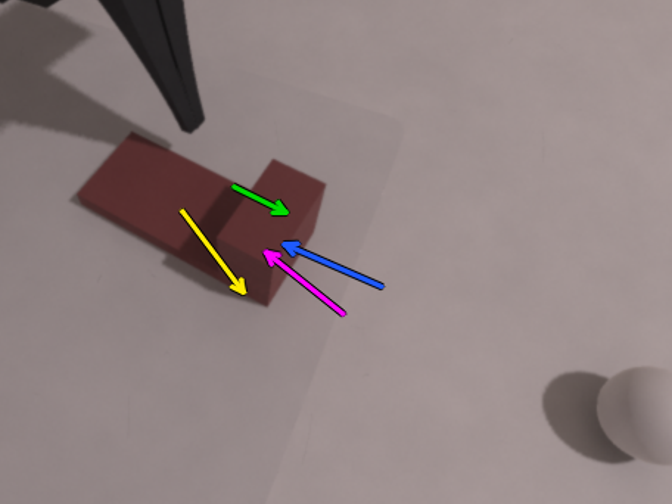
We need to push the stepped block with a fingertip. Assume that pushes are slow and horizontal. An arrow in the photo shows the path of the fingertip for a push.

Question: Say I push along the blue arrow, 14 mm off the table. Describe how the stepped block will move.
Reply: It slides along with almost no turn.
